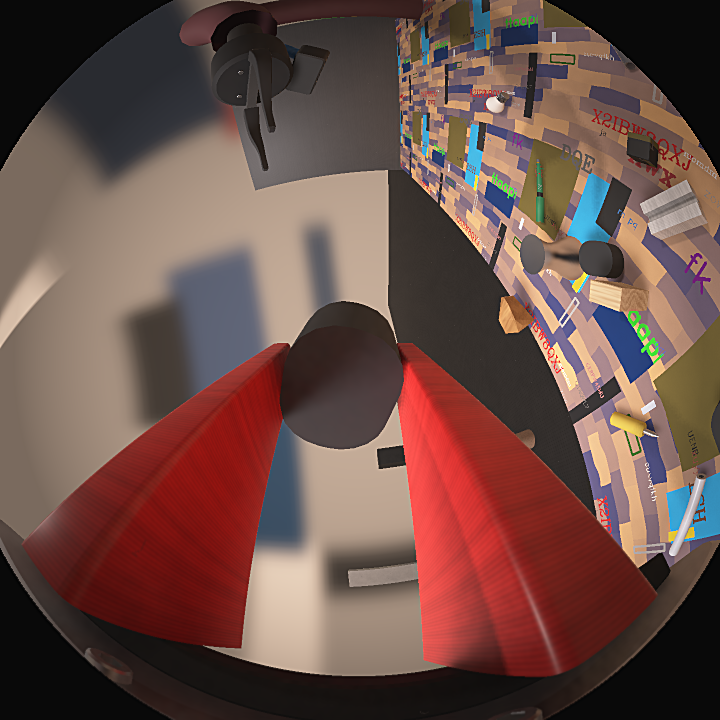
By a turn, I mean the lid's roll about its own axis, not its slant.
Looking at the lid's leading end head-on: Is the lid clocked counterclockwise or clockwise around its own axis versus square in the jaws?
counterclockwise

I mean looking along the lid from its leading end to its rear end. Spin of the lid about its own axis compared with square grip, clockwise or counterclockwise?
counterclockwise
